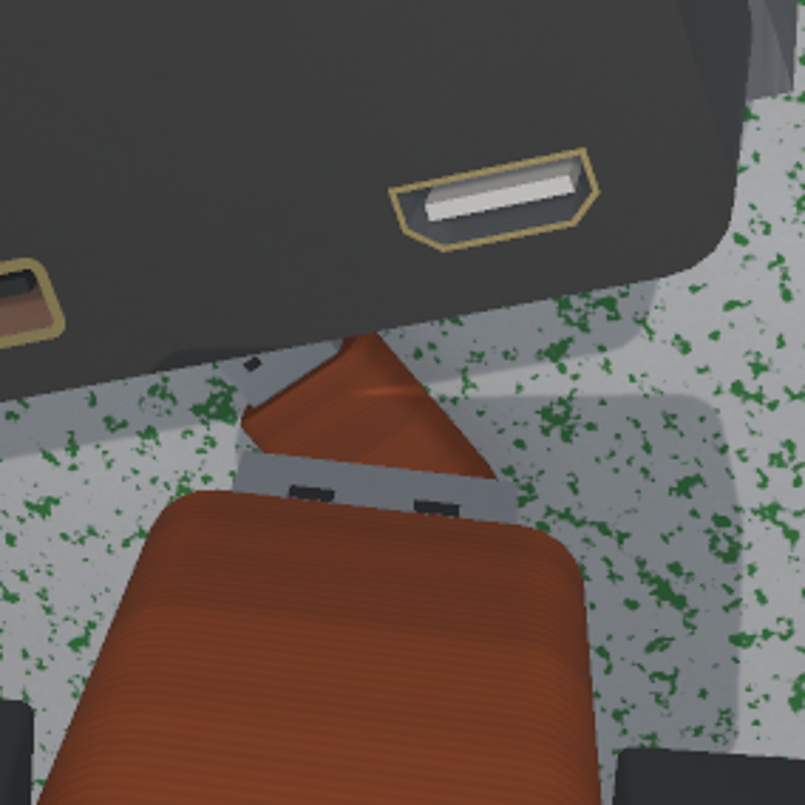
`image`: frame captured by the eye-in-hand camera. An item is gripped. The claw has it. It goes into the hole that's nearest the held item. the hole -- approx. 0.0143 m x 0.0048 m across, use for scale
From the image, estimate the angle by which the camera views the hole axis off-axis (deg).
29°
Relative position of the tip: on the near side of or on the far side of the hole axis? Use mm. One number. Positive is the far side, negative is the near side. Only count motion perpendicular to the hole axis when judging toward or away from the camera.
-4.6
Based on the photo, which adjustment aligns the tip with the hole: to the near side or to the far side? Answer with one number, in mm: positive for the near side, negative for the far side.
-4.6
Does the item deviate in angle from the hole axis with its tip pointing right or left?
Left
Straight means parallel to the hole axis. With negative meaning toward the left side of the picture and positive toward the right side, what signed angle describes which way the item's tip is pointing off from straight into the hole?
-5°
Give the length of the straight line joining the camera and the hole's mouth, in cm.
14.2 cm
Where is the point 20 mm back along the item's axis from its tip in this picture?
(341, 724)
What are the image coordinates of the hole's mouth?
(496, 203)
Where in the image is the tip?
(376, 506)
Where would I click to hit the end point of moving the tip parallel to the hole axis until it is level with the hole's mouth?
(508, 147)
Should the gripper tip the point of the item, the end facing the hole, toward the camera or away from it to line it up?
Toward the camera
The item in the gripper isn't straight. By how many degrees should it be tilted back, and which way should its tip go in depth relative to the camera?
14°, tip toward the camera
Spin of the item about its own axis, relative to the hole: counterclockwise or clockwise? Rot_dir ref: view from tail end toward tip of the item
Clockwise
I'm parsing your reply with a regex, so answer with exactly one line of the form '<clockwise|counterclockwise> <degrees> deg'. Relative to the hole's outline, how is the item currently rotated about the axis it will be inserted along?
clockwise 22 deg
